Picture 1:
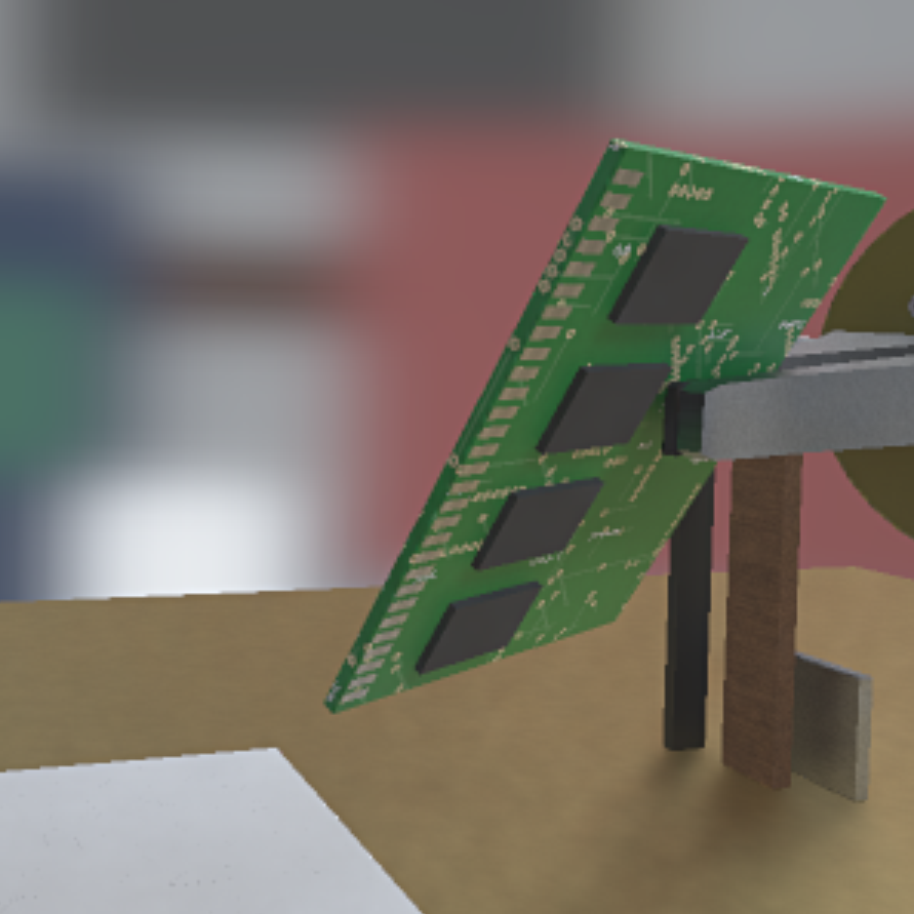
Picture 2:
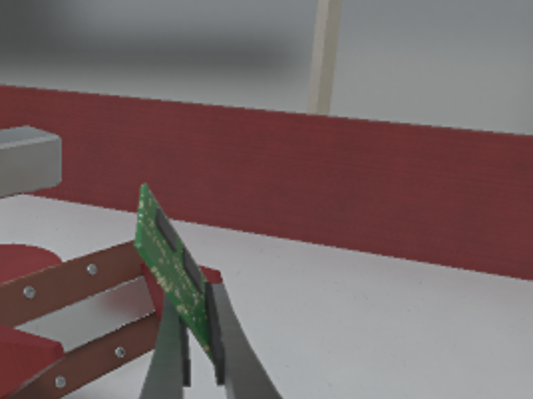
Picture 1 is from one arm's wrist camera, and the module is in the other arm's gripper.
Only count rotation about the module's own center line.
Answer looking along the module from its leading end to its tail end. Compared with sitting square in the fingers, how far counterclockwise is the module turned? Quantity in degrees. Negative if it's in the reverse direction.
-29

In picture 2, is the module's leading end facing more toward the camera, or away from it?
away

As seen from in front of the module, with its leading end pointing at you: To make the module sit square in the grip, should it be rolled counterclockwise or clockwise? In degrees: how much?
counterclockwise, 29 degrees

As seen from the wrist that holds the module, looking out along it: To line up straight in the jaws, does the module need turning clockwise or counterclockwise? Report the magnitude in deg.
clockwise, 29 degrees
